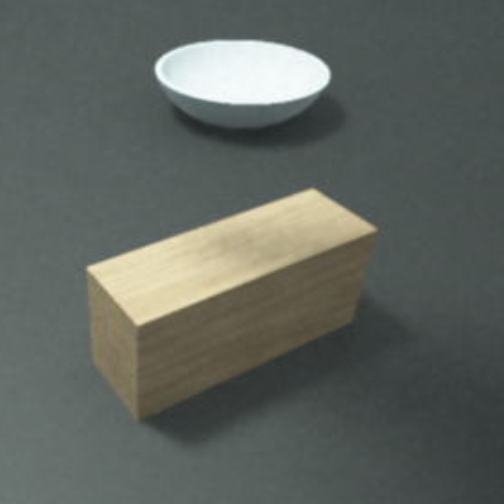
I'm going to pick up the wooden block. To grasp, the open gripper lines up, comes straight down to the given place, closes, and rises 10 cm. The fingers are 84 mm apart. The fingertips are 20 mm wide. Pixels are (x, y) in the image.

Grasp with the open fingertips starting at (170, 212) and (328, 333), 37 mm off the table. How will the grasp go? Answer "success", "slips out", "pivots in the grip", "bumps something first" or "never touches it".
success
